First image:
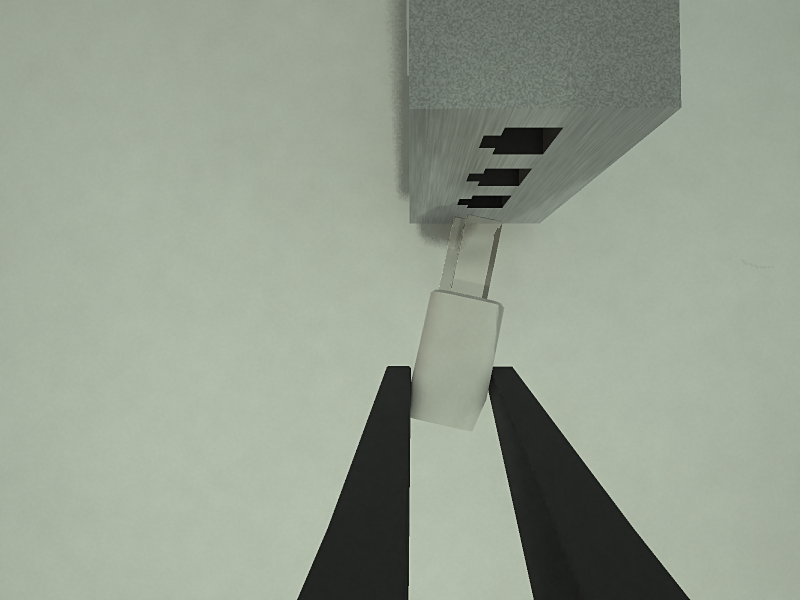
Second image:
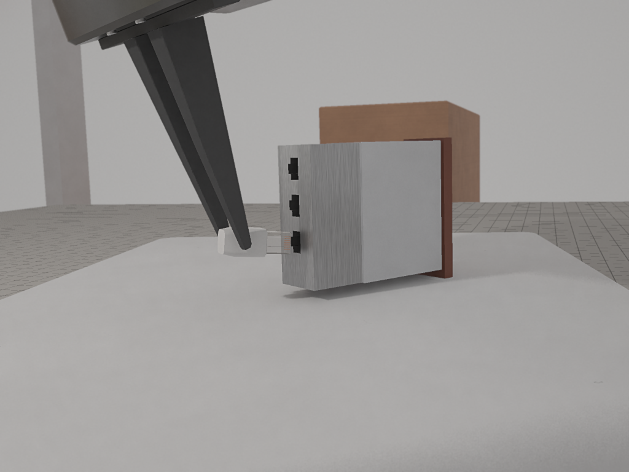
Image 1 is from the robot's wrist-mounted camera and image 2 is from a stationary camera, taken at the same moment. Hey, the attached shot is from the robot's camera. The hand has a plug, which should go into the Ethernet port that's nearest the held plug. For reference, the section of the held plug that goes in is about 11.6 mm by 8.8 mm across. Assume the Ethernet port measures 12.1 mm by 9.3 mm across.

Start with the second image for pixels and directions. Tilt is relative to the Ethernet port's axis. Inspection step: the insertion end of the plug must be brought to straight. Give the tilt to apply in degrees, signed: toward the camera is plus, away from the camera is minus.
-11.4°
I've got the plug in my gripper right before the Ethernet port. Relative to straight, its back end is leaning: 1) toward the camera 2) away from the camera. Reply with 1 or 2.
2
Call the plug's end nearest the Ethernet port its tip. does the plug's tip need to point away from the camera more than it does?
yes
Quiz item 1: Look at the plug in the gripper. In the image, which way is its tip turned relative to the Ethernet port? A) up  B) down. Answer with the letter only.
B
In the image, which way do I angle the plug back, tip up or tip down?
Tip up
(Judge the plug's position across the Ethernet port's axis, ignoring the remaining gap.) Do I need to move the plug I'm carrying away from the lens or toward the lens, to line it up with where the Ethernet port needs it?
I need to move it toward the lens.
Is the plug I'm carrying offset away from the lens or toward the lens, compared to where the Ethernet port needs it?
It's offset away from the lens.
